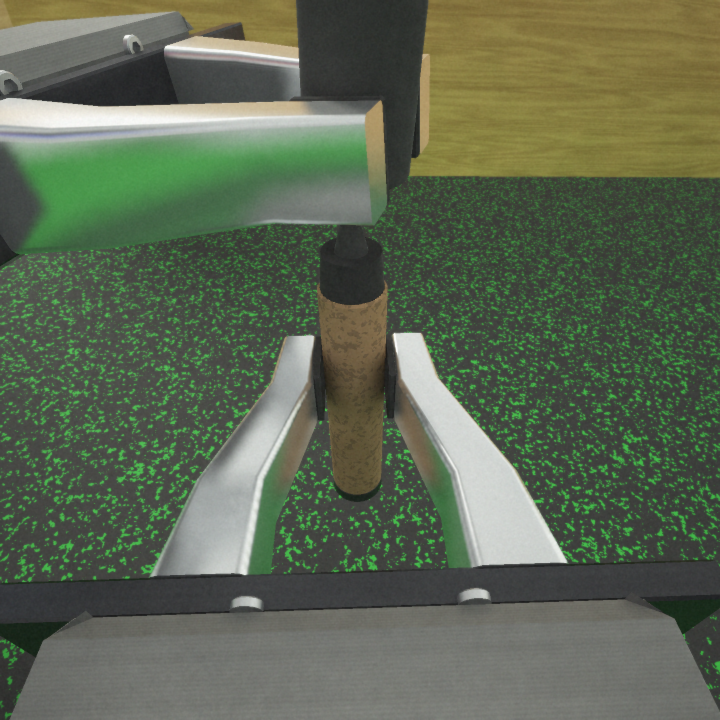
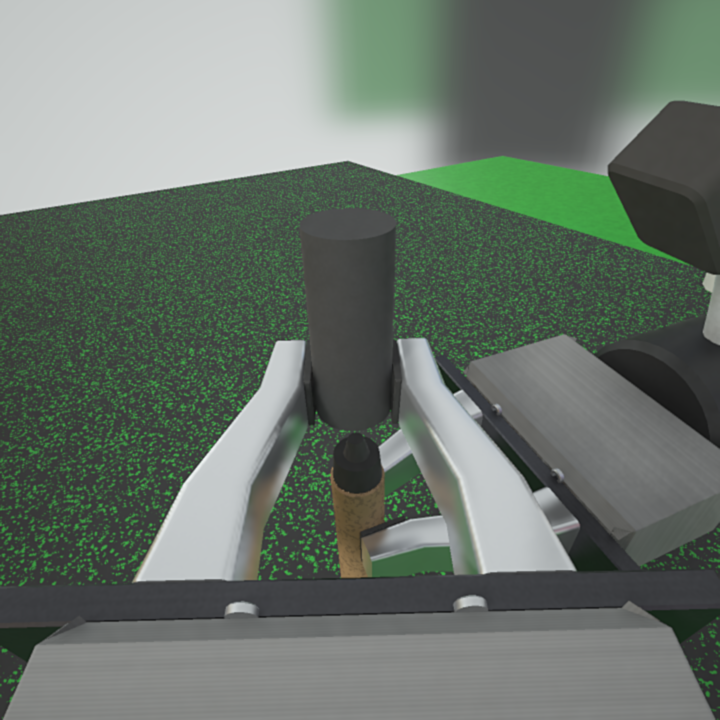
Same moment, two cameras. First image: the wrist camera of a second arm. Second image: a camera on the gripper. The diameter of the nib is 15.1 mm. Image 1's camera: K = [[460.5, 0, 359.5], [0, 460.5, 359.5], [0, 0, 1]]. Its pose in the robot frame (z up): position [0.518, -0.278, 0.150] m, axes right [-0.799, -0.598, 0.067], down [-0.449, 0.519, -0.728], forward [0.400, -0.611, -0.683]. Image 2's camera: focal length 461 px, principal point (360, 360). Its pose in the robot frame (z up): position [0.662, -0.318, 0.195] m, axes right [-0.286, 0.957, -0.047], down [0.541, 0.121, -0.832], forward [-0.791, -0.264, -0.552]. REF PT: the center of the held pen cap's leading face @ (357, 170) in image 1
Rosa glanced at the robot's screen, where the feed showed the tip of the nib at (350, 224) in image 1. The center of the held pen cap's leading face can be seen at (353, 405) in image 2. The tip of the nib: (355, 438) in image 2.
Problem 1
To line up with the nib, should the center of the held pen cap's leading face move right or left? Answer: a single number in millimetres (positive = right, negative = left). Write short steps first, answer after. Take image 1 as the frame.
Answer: Leading end at (357, 170), nib at (350, 224)
Gap along the axis ≈ 11.1 mm
Pushed straight on, it lands at (357, 224)
Its miss has a component of 7.4 px right
Scale that way ≈ 4.78 px/mm
Offset = 7.4 / 4.78 = 1.5 mm
So: -1.5
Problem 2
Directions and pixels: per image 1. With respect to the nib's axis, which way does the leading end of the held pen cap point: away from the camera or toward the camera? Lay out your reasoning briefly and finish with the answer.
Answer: Leading end at (357, 170)
20 mm back along its center line: (360, 47)
If it were straight, that would be at (355, 46)
The difference has a component of 0.7 px toward the camera
At about 1.1 px/mm, that's 0.7 / 1.1 = 0.6 mm
Its tail end leans asin(0.6 / 20) = 2° that way, so its leading end points away from the camera
So: Away
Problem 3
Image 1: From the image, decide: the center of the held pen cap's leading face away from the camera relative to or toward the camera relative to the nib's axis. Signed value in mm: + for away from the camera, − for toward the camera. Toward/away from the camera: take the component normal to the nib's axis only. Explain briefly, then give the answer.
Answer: Image 1: leading end at (357, 170), nib at (350, 224)
Image 2: leading end at (353, 405), nib at (355, 438)
Let g be the gap along the axis, d the offset away from image 1's camera, and s the offset to the right in image 1
s ≈ 1.5 mm
In image 1 it looks 9.8 mm out along the axis: 0.9 g + 0.44 d = 9.8
In image 2 it looks -0.2 mm across the axis (right is positive): -0.95 d - 0.32 s = -0.2
Solving: g = 11.0 mm, d = -0.3 mm
So: -0.3
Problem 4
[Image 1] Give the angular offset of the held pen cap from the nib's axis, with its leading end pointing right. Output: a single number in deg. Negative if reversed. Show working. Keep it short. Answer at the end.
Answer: Leading end at (357, 170)
20 mm back along its center line: (360, 47)
If it were straight, that would be at (355, 46)
The difference has a component of 5.6 px right
At about 6.15 px/mm, that's 5.6 / 6.15 = 0.9 mm
Its tail end leans asin(0.9 / 20) = 3° that way, so its leading end points left
So: -3
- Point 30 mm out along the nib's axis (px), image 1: (345, 54)
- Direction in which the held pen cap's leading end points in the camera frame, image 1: [-0.03, 0.71, 0.70]
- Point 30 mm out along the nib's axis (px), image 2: (351, 353)
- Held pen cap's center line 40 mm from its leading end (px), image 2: (349, 267)
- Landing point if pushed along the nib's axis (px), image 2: (354, 434)
